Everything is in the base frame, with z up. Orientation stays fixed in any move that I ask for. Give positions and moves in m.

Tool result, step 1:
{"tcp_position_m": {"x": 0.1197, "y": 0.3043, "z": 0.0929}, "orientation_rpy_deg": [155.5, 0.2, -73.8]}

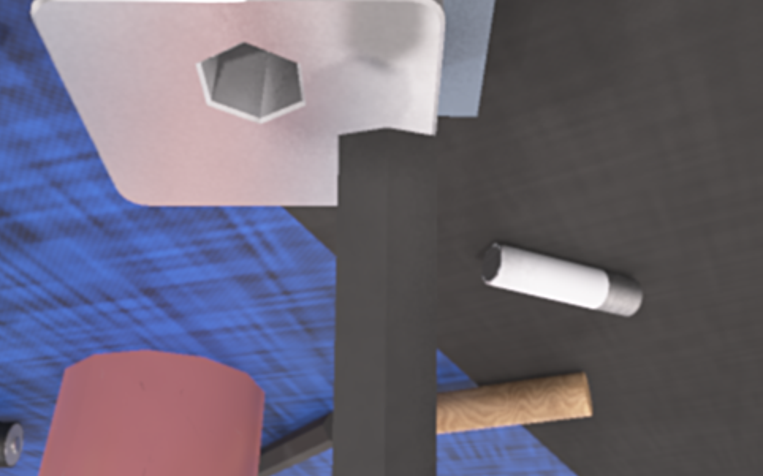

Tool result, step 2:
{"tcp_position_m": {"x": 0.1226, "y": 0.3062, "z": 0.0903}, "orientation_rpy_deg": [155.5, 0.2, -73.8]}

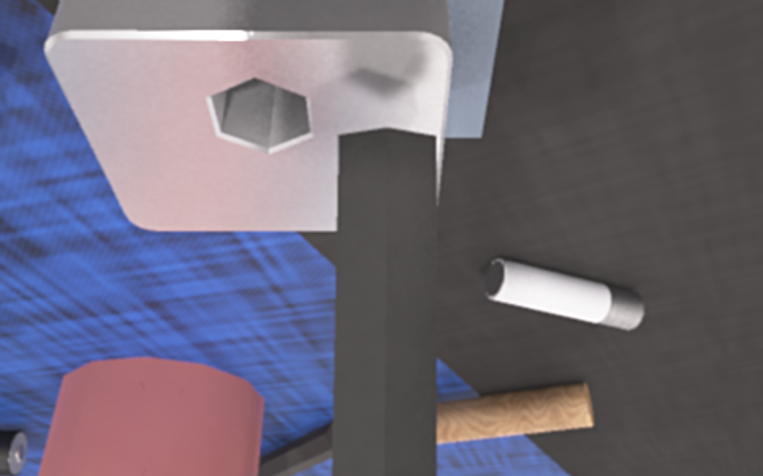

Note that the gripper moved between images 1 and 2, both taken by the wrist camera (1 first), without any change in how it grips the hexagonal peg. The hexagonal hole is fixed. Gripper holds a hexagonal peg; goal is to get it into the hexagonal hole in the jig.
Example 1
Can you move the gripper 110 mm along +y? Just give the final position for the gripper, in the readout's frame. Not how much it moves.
{"x": 0.1226, "y": 0.4162, "z": 0.0903}
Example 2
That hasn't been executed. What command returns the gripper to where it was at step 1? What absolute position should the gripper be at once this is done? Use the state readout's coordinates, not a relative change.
{"x": 0.1197, "y": 0.3043, "z": 0.0929}
